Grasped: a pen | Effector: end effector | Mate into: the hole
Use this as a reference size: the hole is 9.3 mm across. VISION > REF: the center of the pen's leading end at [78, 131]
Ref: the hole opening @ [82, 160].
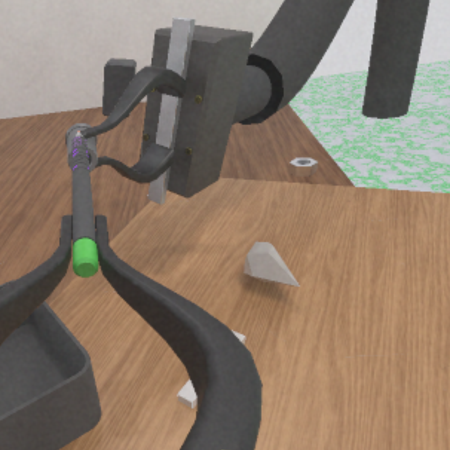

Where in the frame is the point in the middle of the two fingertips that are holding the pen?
[84, 219]
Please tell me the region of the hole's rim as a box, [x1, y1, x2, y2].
[73, 152, 91, 168]
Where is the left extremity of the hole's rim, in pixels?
[73, 161]
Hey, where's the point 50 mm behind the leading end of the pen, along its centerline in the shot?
[81, 174]
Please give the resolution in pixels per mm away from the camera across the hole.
1.8
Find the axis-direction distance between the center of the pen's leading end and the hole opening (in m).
0.002 m
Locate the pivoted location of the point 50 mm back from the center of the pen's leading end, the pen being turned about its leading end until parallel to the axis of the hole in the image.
[81, 174]
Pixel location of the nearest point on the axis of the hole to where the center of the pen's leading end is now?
[82, 162]
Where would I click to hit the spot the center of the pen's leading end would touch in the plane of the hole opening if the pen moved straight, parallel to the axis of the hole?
[78, 129]
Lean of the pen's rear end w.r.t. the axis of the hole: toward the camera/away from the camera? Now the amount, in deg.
0°
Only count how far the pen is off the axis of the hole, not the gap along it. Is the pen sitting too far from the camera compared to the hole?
No
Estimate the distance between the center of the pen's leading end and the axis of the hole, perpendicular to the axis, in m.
0.017 m
